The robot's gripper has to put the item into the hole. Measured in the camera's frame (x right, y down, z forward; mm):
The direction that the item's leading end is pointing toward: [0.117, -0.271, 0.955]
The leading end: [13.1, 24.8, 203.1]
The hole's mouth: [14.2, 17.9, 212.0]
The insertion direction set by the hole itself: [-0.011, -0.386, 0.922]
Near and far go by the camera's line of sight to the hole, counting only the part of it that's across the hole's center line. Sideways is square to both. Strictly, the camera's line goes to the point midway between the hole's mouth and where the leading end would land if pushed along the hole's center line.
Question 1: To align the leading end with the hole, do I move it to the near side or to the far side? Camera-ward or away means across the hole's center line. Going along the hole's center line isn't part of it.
near side
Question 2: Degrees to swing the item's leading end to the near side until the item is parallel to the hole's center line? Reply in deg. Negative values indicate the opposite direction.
8
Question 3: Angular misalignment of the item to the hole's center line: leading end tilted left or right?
right
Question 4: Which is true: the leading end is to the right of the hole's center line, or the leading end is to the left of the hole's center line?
left
